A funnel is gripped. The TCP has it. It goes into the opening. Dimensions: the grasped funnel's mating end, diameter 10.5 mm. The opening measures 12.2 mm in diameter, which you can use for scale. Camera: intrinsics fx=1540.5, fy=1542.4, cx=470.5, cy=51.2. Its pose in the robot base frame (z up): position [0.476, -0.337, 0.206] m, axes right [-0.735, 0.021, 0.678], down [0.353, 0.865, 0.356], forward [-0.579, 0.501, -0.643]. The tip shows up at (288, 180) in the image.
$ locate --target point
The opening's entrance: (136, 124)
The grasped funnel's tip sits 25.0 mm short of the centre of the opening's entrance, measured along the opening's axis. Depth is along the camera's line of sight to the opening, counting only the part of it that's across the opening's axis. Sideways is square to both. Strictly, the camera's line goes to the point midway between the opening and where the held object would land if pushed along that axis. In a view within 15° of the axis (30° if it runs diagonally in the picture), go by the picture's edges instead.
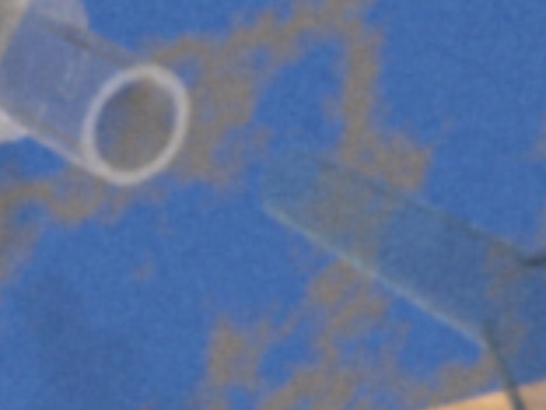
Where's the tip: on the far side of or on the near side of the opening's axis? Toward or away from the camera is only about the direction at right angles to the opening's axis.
far side

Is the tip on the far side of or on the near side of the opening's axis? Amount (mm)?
2 mm to the far side
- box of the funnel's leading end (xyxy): [259, 145, 316, 215]
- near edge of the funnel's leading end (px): (265, 168)
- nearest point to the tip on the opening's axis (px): (264, 195)

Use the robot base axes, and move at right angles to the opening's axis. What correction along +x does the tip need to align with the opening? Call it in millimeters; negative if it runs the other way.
4
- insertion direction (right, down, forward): [-0.71, -0.29, 0.64]

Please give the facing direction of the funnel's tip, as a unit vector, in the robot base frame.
[0.05, 0.06, -1.00]
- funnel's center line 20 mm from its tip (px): (409, 245)
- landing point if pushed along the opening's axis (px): (160, 112)
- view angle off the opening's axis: 40°

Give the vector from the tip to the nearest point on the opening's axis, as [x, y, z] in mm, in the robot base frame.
[3.5, 0.2, 0.2]

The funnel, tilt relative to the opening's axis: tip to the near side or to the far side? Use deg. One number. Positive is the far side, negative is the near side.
0

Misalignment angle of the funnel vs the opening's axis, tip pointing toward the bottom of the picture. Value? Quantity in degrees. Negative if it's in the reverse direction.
0

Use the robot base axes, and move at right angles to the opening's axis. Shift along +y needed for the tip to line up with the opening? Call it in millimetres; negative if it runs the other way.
0
